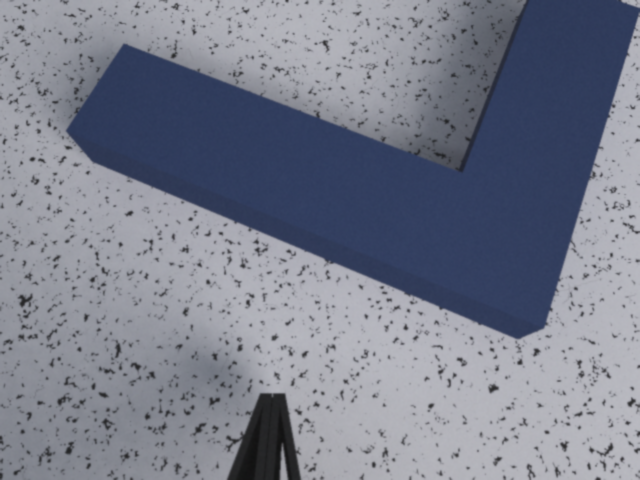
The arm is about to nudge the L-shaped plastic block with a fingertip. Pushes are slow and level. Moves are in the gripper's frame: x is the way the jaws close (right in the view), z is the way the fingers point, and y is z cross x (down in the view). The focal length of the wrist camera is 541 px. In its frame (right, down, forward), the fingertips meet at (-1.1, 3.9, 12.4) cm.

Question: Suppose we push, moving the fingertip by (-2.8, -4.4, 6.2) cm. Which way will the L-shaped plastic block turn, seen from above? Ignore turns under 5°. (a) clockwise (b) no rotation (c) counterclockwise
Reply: a

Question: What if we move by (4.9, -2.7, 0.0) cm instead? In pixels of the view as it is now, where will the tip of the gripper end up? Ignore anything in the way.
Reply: (512, 327)
